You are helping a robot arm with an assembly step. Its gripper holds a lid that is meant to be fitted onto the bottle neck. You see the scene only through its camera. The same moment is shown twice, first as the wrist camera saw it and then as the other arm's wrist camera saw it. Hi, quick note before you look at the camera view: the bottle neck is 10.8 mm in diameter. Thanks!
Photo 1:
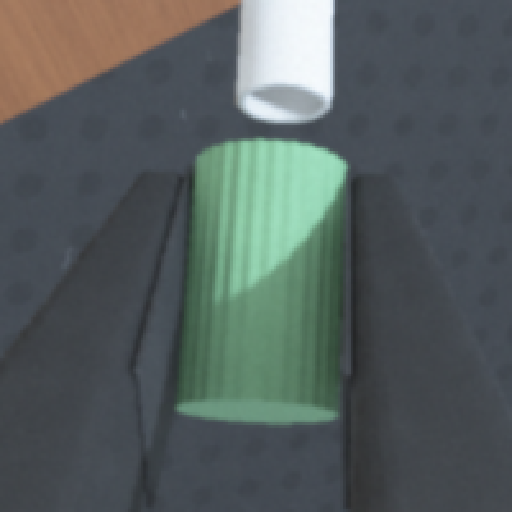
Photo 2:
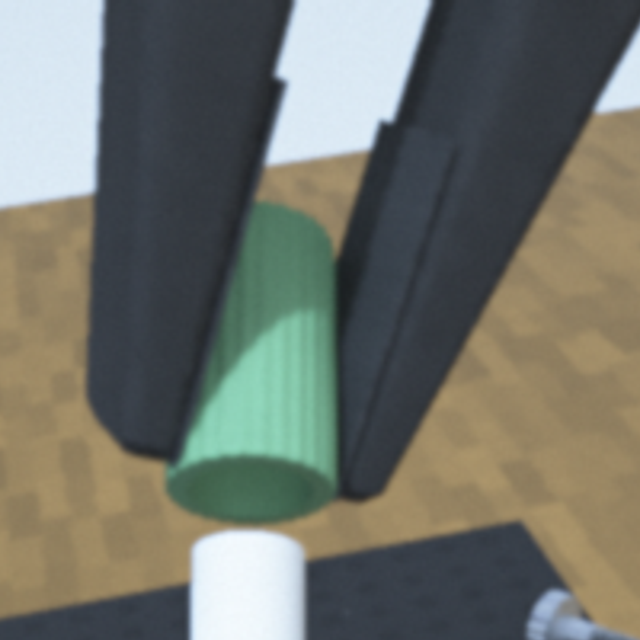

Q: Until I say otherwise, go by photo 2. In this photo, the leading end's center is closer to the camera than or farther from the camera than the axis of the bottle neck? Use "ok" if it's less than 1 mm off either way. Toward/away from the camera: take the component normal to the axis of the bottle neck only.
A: farther

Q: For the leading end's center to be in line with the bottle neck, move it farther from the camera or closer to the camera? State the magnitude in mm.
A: closer, 2.3 mm

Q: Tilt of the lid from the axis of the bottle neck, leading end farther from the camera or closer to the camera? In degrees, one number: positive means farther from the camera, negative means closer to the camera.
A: -3

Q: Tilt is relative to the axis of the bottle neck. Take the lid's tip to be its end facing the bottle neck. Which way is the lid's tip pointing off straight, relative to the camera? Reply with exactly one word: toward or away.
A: toward
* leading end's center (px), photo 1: x=272, y=167
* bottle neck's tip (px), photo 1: x=283, y=104
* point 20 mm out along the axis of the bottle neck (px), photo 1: x=277, y=271
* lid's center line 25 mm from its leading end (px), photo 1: x=258, y=389
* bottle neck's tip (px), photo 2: x=248, y=550
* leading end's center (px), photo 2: x=250, y=491
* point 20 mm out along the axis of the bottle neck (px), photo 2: x=250, y=360
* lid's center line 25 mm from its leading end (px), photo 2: x=252, y=270
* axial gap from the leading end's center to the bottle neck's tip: 7.0 mm
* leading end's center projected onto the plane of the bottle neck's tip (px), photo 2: x=249, y=558
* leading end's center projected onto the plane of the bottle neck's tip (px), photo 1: x=274, y=111
